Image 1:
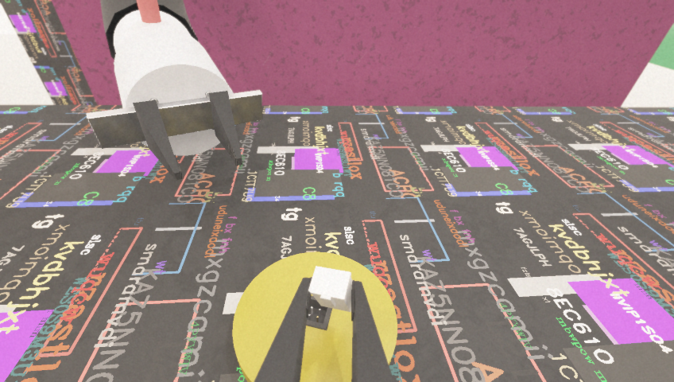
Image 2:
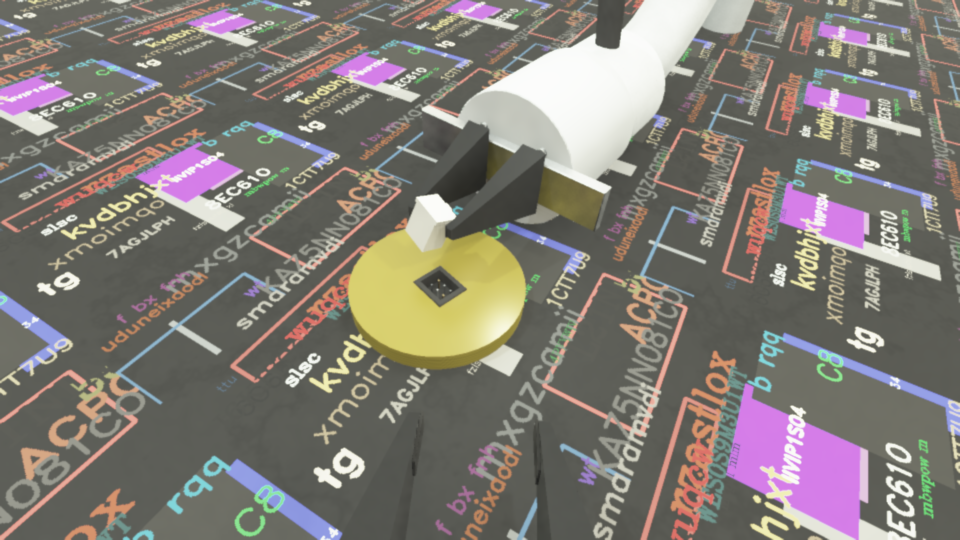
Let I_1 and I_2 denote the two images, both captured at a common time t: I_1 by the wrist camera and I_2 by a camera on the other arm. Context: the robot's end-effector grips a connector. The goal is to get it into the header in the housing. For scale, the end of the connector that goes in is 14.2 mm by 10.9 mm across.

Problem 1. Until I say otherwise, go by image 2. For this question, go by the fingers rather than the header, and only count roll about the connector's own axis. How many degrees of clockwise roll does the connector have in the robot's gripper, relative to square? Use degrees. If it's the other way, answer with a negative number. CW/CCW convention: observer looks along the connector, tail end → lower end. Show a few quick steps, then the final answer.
Across its lower end, its midline runs from (414, 228) to (431, 250)
Square in the fingers, that would run from (412, 229) to (434, 249)
So it's rolled about 12° clockwise
=> +12

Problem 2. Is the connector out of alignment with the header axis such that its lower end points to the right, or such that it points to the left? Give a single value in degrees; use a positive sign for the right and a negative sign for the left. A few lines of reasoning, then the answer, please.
Lower end at (423, 239)
10 mm back along its center line: (430, 222)
If it were straight, that would be at (422, 222)
The difference has a component of 8.3 px to the right
At about 2.32 px/mm, that's 8.3 / 2.32 = 3.6 mm
Its tail end leans asin(3.6 / 10) = 21° that way, so its lower end points to the left
=> -21

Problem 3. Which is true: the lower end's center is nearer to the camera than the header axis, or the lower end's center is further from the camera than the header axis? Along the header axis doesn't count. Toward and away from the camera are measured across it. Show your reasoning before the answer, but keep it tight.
Image 2: lower end at (423, 239), header at (439, 284)
Image 1: lower end at (338, 297), header at (312, 309)
Let g be the gap along the axis, d the offset away from image 2's camera, and s the offset to the right in image 2
s ≈ -6.8 mm
In image 2 it looks 20.4 mm out along the axis: 0.66 g + 0.75 d + 0.02 s = 20.4
In image 1 it looks 5.1 mm out along the axis: 0.52 g - 0.68 d - 0.51 s = 5.1
Solving: g = 18.1 mm, d = 11.4 mm
=> further

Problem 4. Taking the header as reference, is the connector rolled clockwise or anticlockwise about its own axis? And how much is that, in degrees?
4° clockwise
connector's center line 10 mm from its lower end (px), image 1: (334, 289)
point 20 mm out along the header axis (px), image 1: (312, 285)
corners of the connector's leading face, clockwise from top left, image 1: (327, 283), (356, 288), (350, 312), (321, 306)
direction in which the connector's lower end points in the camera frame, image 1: [0.22, 0.61, 0.76]
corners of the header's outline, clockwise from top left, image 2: (420, 281), (439, 269), (459, 287), (440, 300)
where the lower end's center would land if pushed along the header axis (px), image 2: (424, 267)
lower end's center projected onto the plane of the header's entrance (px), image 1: (336, 318)

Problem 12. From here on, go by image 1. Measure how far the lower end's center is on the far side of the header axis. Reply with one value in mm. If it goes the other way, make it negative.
-4.1

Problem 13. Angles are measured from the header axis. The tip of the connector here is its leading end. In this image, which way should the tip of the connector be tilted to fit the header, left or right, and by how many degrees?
Left, 15 degrees

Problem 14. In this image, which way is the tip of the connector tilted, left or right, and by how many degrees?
Right, 15 degrees

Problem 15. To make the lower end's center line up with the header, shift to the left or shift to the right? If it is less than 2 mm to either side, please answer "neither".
left

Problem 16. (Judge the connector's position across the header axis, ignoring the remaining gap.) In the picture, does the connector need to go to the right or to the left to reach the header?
It needs to go to the left.
